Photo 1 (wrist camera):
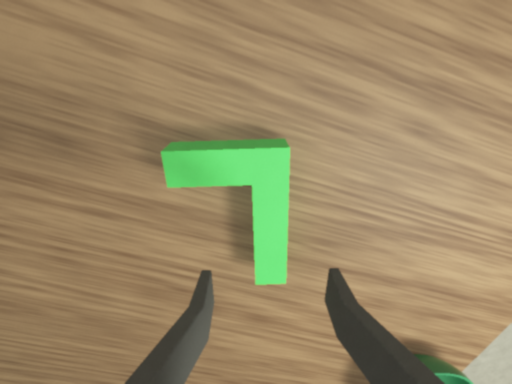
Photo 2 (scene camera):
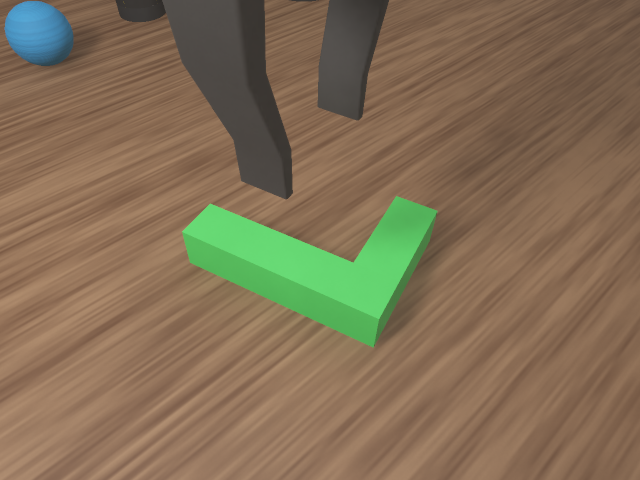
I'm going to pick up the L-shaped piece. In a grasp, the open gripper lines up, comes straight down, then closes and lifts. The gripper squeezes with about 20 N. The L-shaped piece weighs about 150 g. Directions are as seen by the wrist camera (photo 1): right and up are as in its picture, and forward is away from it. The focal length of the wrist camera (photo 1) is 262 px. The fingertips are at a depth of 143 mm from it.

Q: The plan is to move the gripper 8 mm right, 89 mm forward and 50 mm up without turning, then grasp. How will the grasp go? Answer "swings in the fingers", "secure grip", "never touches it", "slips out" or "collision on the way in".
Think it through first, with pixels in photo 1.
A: Open fingertips: [238, 194] and [308, 193]
Their height above the table: 6 mm
Way in: clear.
The fingers overlap it by 23 mm from their tips.
Width at the pads: 28 mm
Once gripped, the pads press on it head-on.
Weight: about 150 g
Center of mass: [251, 199], 15 mm horizontally from the middle of where it's gripped
The pads can hold that.
Answer: secure grip

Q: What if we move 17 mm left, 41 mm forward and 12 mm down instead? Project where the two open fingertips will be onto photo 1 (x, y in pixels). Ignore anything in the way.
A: [198, 282] and [286, 280]

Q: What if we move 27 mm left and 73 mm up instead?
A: [164, 153] and [277, 152]

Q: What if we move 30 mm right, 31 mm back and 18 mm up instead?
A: [272, 271] and [416, 269]

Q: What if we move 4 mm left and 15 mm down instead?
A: [205, 314] and [318, 312]

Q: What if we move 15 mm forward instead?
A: [217, 278] and [320, 276]

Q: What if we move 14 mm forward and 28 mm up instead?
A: [216, 231] and [320, 230]

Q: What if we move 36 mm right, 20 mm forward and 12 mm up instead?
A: [277, 256] and [375, 254]

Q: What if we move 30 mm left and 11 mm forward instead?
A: [164, 280] and [270, 278]
